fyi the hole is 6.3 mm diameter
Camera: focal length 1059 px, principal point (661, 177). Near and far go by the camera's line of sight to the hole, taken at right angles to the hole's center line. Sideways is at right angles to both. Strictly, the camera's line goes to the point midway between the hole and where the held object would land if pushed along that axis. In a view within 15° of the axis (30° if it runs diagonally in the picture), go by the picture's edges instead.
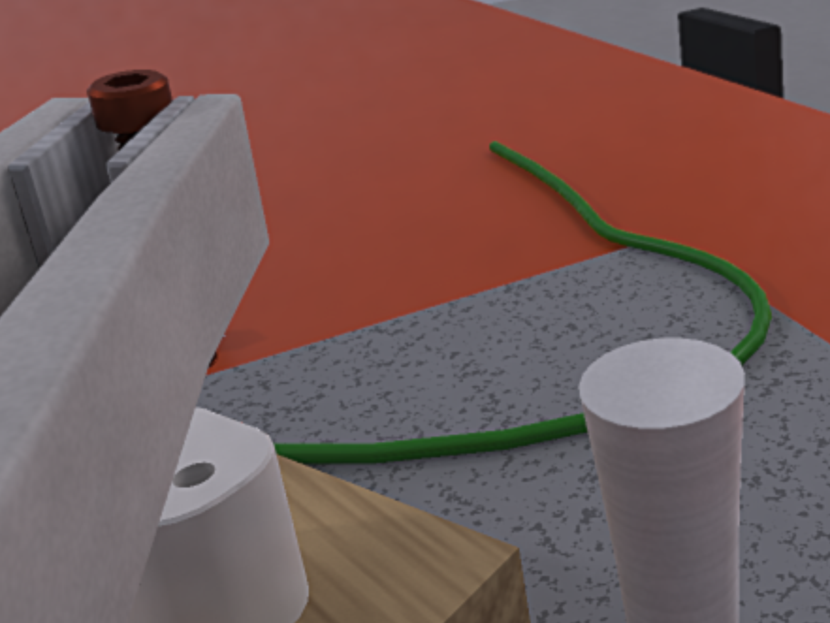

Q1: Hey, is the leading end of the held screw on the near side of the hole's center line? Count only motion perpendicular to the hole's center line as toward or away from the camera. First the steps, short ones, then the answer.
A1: Lower end at (196, 362), hole at (193, 474)
Gap along the axis ≈ 22.9 mm
Pushed straight in, it lands at (231, 495)
Its miss has a component of 31.9 px to the near side
Scale that way ≈ 3.51 px/mm
Offset = 31.9 / 3.51 = 9.1 mm
=> Yes

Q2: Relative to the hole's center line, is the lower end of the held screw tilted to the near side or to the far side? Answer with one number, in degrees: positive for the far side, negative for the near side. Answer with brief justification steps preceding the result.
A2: If it were straight, the held screw would be seen about 64° from end-on
It's seen about 58° from end-on
Its tail end leans 64 - 58 = 6° to the near side, so its lower end points to the far side
=> +6

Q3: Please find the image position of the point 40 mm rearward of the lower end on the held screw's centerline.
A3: (131, 100)

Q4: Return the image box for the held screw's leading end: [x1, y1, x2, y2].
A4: [174, 351, 217, 374]

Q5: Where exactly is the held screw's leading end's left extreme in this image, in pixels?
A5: (174, 369)

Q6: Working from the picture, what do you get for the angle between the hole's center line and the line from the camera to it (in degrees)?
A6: 59°

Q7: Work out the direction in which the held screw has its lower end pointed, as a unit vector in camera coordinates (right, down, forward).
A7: [0.02, 0.90, 0.43]

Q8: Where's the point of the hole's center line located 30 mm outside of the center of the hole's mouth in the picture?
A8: (145, 303)
